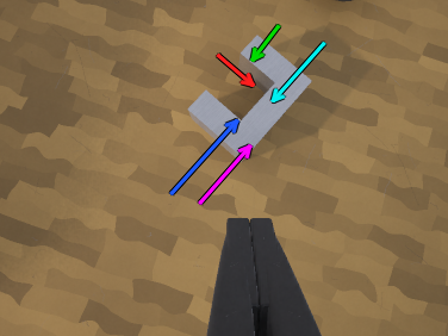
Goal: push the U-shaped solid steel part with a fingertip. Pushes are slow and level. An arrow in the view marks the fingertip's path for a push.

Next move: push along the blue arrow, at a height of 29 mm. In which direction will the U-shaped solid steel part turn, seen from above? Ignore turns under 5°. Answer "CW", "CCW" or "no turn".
no turn
